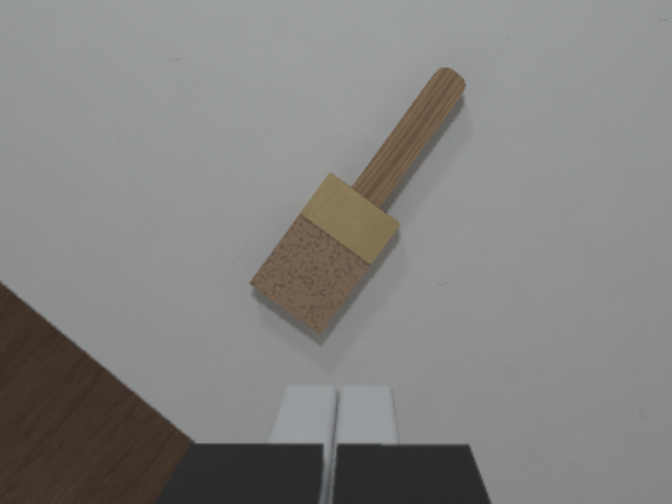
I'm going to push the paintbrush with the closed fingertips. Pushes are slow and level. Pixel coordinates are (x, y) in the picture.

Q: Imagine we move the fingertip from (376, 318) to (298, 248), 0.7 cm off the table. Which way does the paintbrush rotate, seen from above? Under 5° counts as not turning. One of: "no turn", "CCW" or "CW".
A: CW
